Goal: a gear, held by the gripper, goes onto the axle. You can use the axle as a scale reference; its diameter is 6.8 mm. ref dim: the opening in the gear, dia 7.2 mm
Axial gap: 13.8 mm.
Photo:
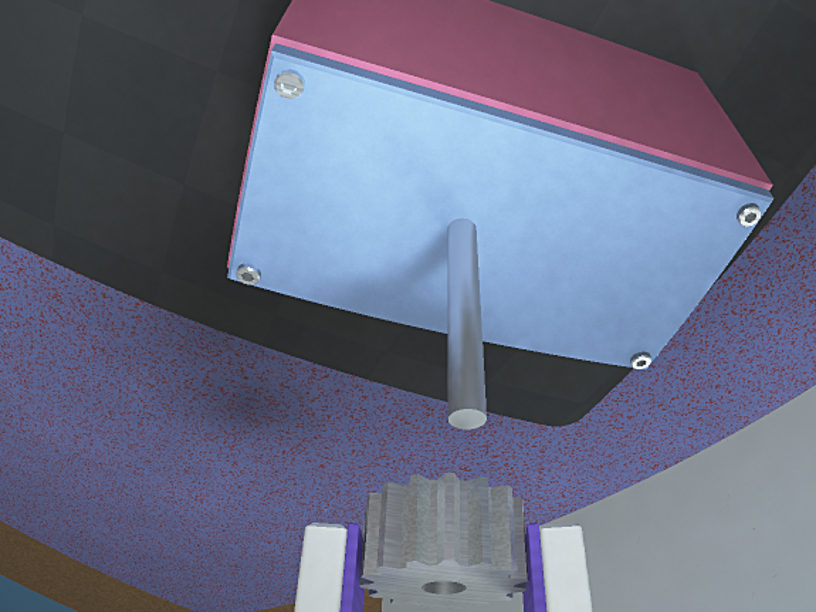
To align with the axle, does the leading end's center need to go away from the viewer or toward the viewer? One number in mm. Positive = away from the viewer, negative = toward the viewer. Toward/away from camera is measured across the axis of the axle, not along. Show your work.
Leading end at (444, 508), axle at (467, 419)
Gap along the axis ≈ 13.8 mm
Pushed straight on, it lands at (444, 444)
Its miss has a component of 24.5 px away from the viewer
Scale that way ≈ 2.83 px/mm
Offset = 24.5 / 2.83 = 8.7 mm
Answer: -8.7

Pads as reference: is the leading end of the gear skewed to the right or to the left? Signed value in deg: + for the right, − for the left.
0

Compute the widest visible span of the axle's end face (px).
38

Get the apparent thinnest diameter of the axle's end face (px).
20

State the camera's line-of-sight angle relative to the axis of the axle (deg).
57

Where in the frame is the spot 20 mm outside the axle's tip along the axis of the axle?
(470, 519)

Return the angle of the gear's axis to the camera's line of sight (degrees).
64

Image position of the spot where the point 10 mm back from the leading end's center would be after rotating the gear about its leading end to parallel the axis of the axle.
(444, 559)
